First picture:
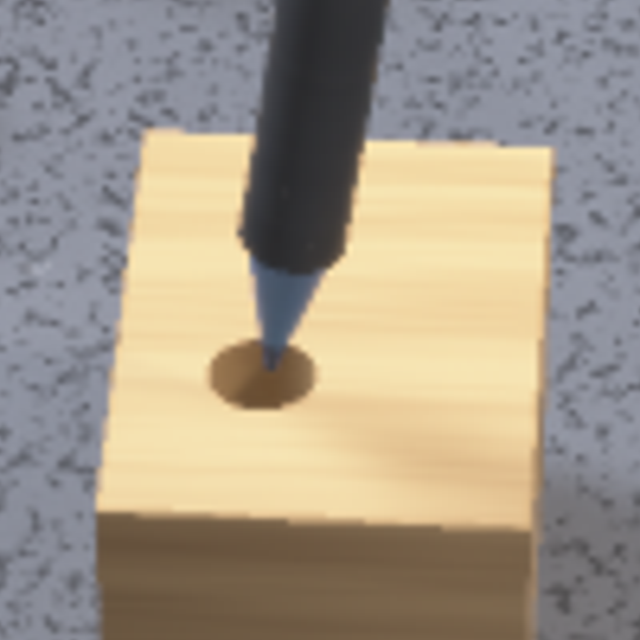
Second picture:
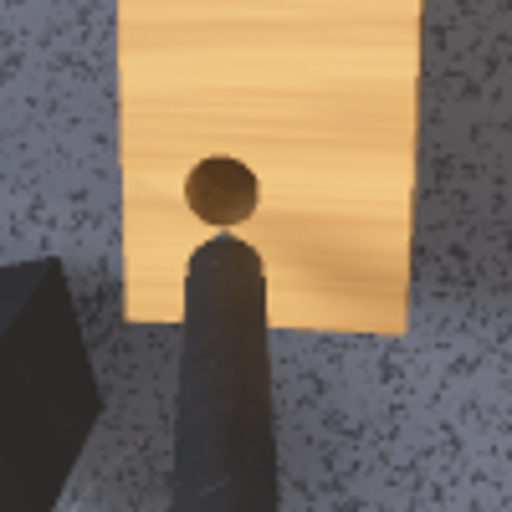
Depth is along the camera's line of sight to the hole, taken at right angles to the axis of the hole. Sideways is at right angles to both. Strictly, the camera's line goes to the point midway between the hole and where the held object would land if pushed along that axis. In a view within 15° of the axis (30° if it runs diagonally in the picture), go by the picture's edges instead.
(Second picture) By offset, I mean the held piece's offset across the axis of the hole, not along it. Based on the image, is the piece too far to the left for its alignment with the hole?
No

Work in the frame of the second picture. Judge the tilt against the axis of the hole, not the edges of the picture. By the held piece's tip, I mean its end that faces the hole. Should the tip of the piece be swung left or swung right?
It should be swung right.

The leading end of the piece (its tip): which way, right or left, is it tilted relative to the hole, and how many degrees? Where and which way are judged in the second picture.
Left, 7°

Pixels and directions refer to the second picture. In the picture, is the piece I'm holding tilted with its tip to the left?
Yes

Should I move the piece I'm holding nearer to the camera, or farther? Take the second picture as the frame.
I should move it nearer.

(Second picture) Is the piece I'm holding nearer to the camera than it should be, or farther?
It's farther than it should be.
